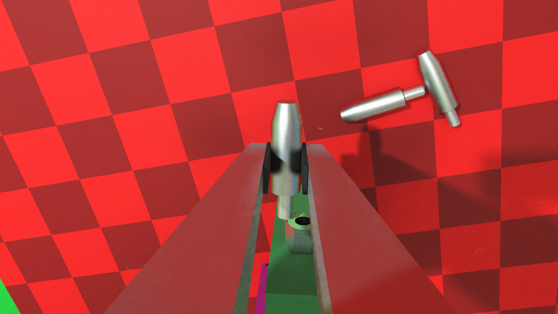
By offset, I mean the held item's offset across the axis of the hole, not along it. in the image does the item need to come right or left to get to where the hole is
right
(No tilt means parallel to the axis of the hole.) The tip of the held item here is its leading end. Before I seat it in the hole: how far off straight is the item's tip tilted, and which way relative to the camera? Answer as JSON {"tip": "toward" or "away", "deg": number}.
{"tip": "toward", "deg": 3.6}
